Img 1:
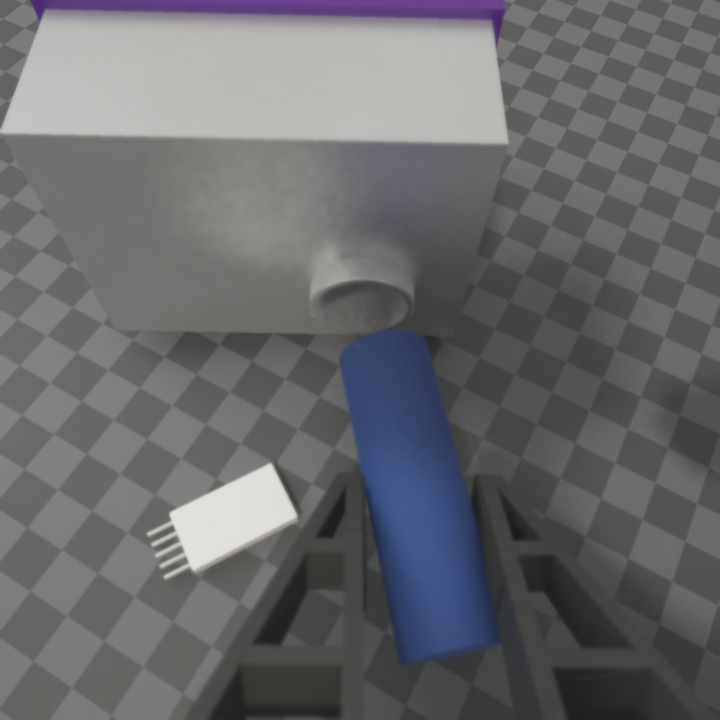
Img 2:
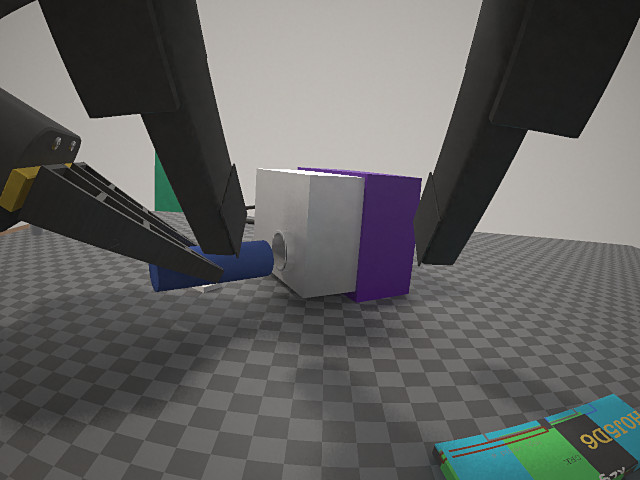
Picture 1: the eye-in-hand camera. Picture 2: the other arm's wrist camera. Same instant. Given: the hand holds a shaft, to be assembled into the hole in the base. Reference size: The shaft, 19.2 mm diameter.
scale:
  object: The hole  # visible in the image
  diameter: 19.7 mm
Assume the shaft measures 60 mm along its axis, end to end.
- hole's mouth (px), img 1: (362, 309)
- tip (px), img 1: (383, 354)
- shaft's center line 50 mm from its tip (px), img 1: (440, 596)
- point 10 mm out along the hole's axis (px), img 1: (361, 349)
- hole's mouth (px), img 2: (278, 250)
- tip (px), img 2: (264, 258)
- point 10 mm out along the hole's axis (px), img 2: (261, 251)
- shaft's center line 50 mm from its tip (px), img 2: (172, 269)
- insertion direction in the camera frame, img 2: [0.89, -0.04, 0.46]
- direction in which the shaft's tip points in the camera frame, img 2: [0.78, -0.07, 0.62]
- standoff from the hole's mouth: 9.8 mm
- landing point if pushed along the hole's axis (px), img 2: (281, 257)
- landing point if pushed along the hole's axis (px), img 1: (382, 315)
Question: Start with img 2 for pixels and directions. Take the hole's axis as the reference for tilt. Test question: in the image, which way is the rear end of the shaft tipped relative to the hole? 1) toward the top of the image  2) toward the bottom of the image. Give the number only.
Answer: 2
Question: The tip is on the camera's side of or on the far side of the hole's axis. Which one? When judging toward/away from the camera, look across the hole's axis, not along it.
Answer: camera's side
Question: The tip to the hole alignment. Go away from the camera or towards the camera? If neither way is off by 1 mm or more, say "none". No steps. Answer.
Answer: away
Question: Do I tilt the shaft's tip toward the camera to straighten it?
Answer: Yes.
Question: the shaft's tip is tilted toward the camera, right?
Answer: no
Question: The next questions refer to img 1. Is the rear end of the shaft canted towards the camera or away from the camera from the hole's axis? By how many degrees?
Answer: 0°
